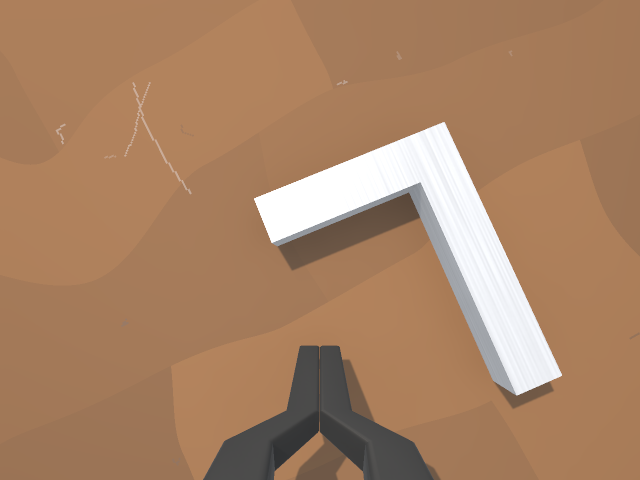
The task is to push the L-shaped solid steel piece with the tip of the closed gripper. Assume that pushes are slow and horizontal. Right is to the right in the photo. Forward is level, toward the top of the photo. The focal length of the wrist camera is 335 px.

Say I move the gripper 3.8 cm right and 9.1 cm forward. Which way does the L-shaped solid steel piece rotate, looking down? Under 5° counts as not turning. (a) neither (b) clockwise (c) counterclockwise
b

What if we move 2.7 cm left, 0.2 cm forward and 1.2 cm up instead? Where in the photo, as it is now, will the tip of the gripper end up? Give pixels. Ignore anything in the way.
[225, 359]
